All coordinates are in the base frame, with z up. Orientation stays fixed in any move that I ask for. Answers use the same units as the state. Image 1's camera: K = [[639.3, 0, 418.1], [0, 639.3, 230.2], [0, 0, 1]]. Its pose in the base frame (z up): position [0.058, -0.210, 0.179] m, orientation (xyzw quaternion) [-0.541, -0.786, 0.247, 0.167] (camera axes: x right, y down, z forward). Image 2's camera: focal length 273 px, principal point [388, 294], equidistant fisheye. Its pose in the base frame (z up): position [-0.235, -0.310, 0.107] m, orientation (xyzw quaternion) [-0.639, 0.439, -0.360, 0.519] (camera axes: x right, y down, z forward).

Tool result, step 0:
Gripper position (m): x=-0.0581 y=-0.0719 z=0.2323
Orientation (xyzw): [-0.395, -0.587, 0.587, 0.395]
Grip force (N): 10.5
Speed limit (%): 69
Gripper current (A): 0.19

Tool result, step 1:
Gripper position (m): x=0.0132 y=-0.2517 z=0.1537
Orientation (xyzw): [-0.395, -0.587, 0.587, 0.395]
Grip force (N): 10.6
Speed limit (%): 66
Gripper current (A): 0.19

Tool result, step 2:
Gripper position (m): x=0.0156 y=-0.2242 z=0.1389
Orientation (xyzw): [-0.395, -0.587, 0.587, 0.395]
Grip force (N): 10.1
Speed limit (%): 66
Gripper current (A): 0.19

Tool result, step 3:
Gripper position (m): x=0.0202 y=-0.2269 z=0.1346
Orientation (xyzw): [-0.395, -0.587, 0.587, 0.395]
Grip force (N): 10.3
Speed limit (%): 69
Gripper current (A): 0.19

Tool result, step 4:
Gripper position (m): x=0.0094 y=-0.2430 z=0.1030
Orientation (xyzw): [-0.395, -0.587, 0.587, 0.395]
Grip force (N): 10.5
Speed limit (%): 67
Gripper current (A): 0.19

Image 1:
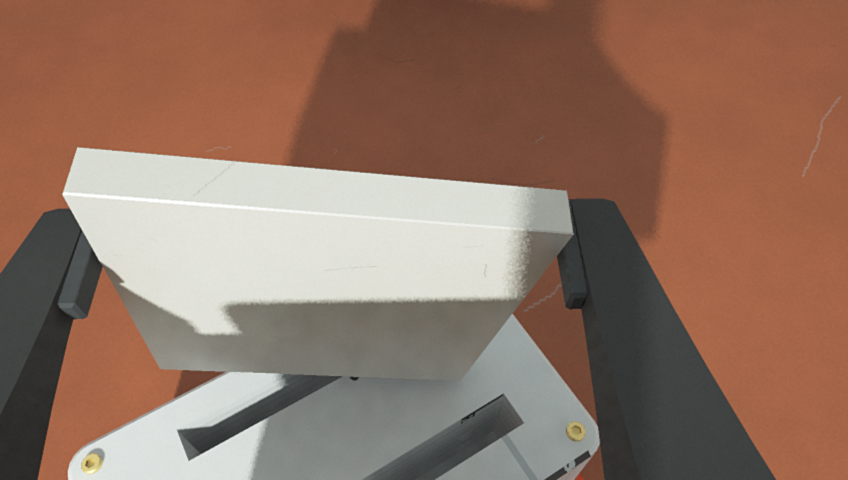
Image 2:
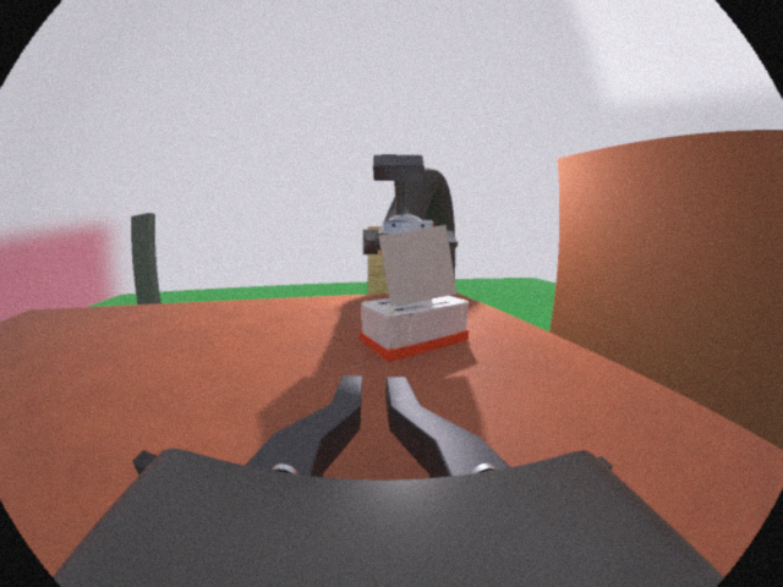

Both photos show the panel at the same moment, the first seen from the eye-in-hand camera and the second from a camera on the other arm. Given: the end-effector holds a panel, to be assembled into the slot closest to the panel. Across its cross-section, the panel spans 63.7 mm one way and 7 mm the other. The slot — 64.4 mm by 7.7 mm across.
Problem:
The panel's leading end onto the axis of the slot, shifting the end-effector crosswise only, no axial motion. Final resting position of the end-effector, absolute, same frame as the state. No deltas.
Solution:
x=0.0094 y=-0.2430 z=0.1030
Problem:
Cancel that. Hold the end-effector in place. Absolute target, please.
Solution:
x=0.0094 y=-0.2430 z=0.1030
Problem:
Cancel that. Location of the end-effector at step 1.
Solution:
x=0.0132 y=-0.2517 z=0.1537
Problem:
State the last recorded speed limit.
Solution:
67%
